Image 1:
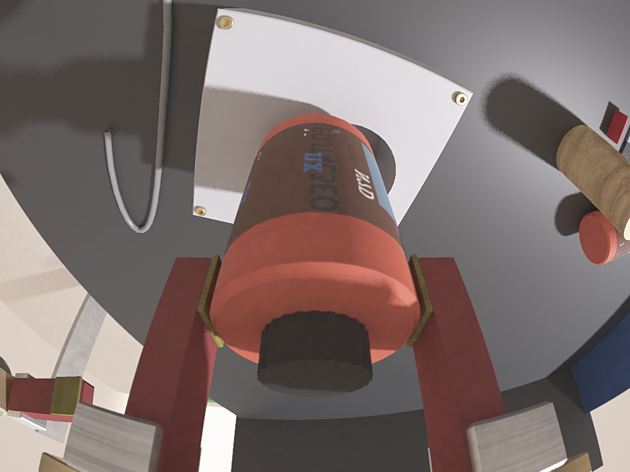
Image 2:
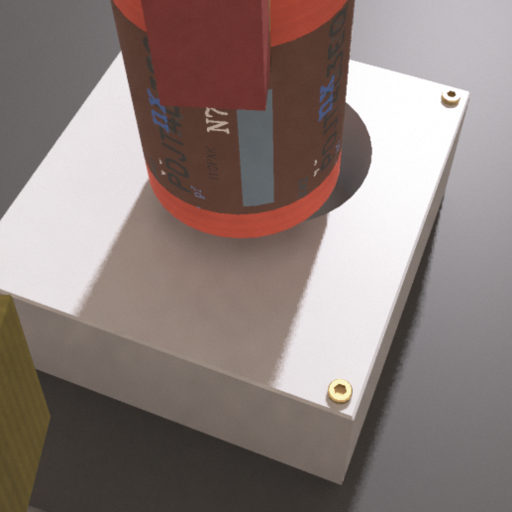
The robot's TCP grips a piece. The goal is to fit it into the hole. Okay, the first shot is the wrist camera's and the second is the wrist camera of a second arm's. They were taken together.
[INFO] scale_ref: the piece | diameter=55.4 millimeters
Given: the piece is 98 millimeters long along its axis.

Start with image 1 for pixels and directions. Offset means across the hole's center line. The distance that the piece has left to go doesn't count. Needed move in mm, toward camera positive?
-10.1 mm

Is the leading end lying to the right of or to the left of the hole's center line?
left

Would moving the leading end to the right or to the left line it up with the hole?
right
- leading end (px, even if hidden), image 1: (314, 167)
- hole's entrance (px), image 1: (341, 175)
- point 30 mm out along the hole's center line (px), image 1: (345, 211)
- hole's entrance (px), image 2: (278, 147)
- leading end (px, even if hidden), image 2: (244, 162)
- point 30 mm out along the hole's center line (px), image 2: (278, 76)
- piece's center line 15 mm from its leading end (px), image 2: (242, 127)
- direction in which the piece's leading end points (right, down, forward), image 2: [0.00, 0.56, 0.83]
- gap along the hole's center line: 7.8 mm
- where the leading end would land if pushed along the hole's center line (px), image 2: (245, 179)
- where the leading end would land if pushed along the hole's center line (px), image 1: (314, 159)

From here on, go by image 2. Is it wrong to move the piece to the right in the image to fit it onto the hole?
No
